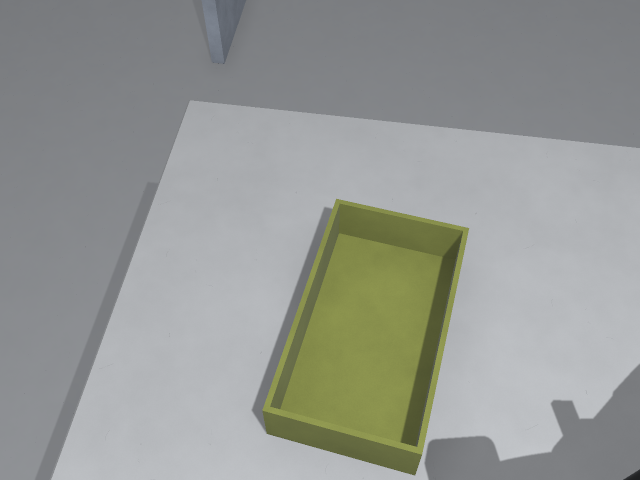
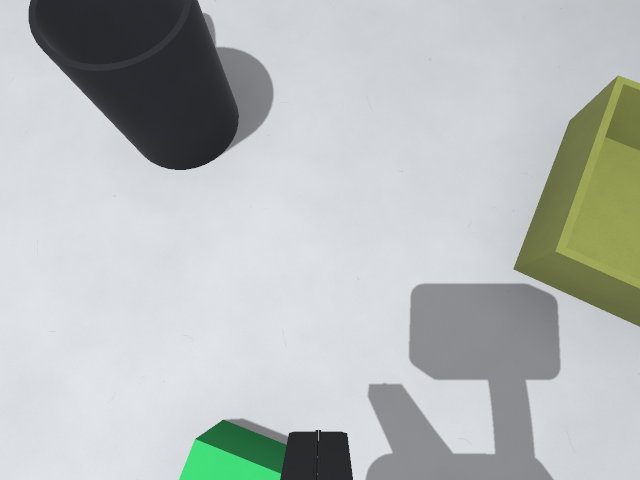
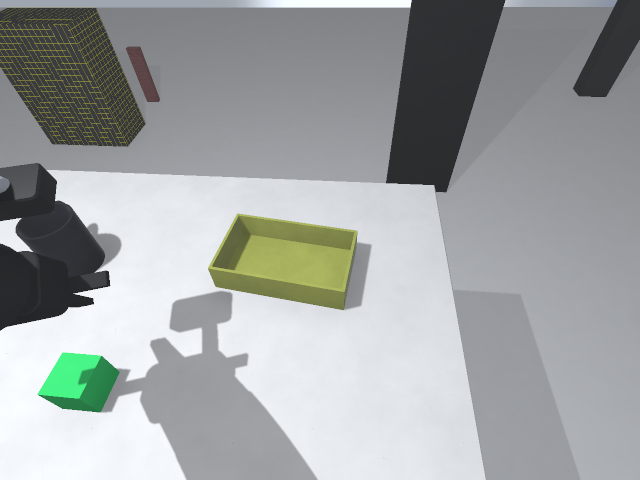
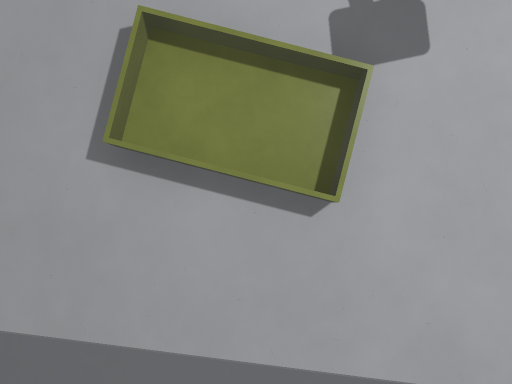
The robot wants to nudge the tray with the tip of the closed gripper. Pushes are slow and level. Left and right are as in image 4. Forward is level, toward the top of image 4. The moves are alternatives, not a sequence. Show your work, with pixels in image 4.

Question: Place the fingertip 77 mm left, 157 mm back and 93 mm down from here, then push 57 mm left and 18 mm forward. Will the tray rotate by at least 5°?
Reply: Center of mass: (239, 109)
Path: (387, 159) to (316, 136)
Looking along the push, its line passes 2 mm left of the center of mass.
That leaves almost no lever to turn it.
Answer: No

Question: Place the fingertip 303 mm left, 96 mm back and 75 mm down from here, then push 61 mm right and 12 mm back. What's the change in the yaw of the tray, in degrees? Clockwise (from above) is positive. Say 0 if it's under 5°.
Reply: Center of mass: (239, 109)
Path: (98, 78) to (177, 94)
The line of the push goes through the center of mass.
That leaves almost no lever to turn it.
Answer: 0
